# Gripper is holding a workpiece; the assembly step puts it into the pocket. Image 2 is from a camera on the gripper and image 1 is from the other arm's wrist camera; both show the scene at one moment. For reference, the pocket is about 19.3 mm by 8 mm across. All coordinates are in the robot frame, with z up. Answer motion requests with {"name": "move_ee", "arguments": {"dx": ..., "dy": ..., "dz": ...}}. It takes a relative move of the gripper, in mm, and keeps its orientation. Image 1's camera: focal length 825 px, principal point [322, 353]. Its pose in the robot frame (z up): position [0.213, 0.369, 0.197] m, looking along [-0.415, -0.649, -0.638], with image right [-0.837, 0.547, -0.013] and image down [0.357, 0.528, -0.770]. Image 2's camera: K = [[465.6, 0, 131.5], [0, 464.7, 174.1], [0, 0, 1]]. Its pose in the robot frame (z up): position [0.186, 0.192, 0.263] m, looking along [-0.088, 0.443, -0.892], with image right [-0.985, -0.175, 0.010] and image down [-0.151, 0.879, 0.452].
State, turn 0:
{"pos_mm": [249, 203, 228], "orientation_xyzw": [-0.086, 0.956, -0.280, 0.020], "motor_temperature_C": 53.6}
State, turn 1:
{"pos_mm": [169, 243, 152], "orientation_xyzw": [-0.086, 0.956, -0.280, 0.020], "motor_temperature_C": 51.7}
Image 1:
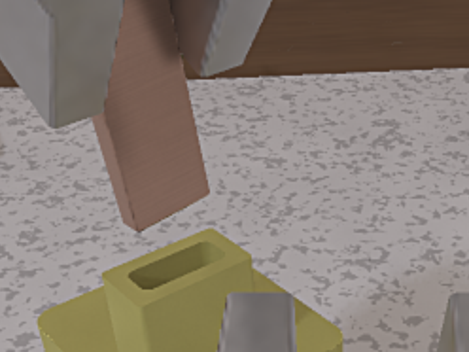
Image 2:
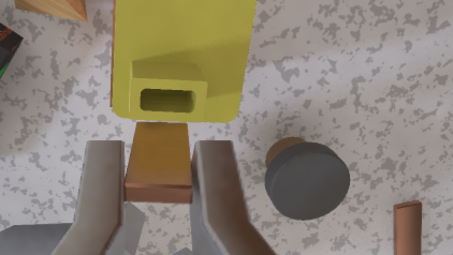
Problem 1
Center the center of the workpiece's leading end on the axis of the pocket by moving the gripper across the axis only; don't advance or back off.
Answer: {"name": "move_ee", "arguments": {"dx": -2, "dy": -5, "dz": 0}}
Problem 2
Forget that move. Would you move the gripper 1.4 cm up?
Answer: {"name": "move_ee", "arguments": {"dx": 0, "dy": 0, "dz": 14}}
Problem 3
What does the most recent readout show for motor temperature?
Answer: 51.7 C
